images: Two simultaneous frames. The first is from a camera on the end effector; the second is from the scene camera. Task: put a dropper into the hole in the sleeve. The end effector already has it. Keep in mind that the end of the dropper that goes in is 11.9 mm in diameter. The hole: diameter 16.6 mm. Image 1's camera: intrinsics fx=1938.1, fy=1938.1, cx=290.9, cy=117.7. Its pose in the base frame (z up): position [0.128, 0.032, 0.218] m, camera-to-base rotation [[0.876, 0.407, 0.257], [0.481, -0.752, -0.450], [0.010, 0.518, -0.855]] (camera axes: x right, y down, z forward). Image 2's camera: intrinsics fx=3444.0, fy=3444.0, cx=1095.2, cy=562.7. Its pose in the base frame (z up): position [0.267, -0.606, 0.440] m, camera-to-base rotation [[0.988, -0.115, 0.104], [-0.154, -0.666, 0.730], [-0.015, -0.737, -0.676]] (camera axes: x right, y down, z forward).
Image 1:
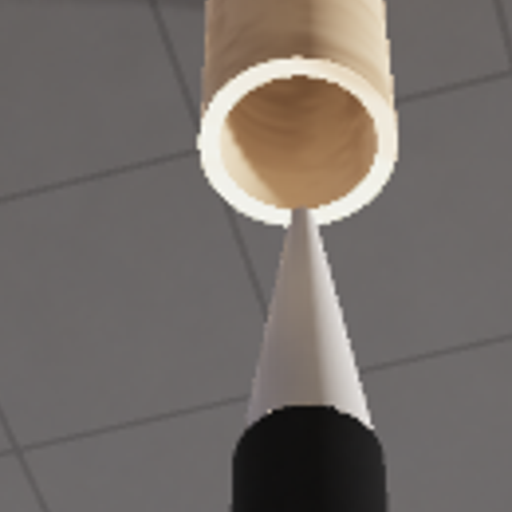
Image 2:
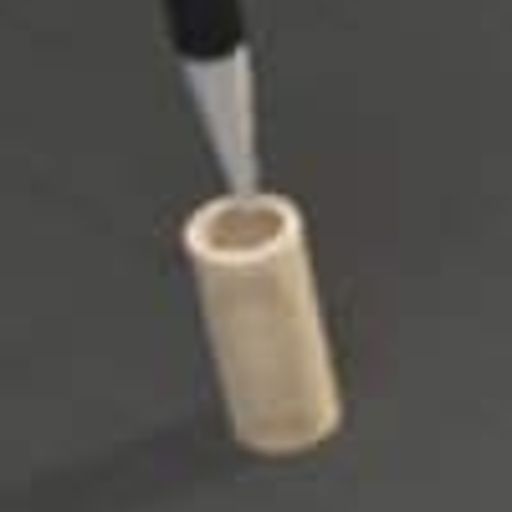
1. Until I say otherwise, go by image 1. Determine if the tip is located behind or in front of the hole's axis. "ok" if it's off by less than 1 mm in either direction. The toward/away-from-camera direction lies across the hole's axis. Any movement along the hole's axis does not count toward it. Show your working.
Image 1: tip at x=302, y=216, hole at x=298, y=144
Image 2: tip at x=248, y=210, hole at x=242, y=228
Let g be the gap along the axis, d the offset away from image 1's camera, and s the offset to the right in image 1
s ≈ 0.2 mm
In image 1 it looks 7.4 mm out along the axis: 0.53 g + 0.85 d = 7.4
In image 2 it looks 3.0 mm out along the axis: 0.81 g - 0.54 d + 0.21 s = 3.0
Solving: g = 6.7 mm, d = 4.5 mm
Answer: behind
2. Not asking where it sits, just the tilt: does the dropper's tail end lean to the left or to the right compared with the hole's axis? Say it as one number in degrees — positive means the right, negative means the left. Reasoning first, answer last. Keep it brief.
Tip at x=302, y=216
30 mm back along its center line: x=307, y=405
If it were straight, that would be at x=307, y=405
The difference has a component of 0.0 px to the left
At about 11.24 px/mm, that's 0.0 / 11.24 = 0.0 mm
Its tail end leans asin(0.0 / 30) = 0° that way
Answer: 0
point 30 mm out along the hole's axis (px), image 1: x=302, y=319
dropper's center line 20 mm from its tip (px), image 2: x=229, y=122
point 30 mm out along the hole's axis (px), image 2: x=212, y=97
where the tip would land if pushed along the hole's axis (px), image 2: x=255, y=238
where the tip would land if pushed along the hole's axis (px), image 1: x=301, y=180
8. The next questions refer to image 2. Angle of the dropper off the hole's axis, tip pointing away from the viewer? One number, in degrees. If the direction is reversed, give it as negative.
0
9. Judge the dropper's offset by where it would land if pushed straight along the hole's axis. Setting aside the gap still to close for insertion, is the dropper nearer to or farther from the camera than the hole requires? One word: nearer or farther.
nearer
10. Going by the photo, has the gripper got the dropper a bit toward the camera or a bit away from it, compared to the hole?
A bit toward the camera, 4.2 mm.
